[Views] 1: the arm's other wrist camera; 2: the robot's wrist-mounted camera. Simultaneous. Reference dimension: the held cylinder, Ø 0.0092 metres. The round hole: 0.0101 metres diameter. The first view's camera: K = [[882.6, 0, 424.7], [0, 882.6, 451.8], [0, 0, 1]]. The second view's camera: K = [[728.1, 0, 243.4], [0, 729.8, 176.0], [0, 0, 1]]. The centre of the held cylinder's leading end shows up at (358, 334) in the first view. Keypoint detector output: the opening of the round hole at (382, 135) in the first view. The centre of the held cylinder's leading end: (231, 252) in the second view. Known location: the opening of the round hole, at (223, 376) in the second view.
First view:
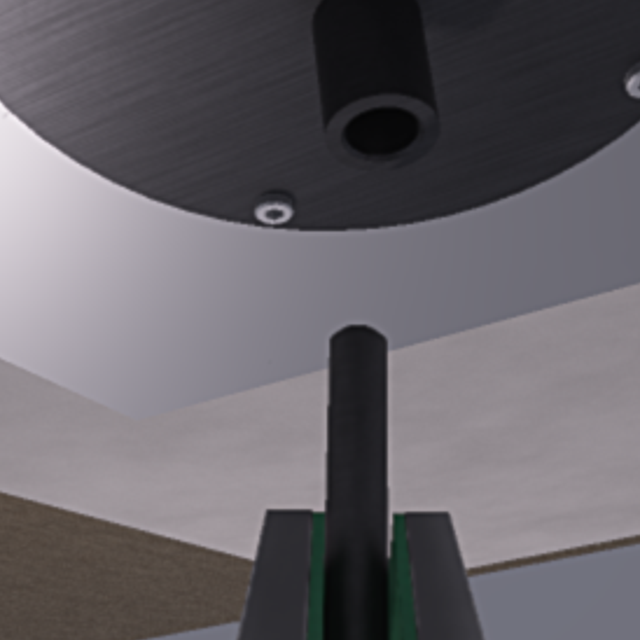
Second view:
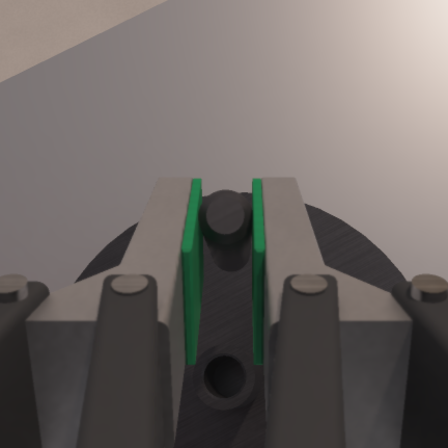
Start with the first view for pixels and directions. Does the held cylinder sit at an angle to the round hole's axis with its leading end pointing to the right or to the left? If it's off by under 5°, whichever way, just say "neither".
right

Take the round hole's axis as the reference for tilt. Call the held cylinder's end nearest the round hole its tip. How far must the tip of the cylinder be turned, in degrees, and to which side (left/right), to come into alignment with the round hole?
6 degrees, left
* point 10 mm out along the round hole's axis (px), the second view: (217, 375)
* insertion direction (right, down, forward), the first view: [-0.13, -0.94, 0.31]
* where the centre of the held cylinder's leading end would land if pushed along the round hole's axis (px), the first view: (348, 248)
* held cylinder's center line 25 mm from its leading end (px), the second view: (228, 238)
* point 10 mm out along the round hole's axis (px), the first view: (392, 199)

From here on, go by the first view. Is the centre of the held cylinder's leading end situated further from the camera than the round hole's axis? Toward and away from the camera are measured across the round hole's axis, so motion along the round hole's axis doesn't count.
yes

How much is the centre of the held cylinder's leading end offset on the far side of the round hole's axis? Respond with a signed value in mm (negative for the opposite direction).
27.1
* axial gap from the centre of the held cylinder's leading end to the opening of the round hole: 15.4 mm
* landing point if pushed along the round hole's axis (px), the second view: (239, 263)

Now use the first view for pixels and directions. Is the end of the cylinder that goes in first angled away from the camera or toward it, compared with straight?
away

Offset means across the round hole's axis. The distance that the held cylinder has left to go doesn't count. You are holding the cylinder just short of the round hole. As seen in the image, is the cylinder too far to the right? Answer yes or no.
No

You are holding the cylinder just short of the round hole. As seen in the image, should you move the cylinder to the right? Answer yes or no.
Yes
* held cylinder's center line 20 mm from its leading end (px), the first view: (357, 451)
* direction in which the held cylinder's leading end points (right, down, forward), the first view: [-0.02, -0.92, 0.39]

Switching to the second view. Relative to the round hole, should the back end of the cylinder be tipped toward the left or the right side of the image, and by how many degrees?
Toward the left side, 7 degrees

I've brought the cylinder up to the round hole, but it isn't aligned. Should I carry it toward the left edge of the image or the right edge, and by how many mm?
The left edge, 3.9 mm

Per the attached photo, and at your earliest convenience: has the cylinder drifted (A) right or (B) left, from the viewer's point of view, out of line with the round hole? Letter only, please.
A
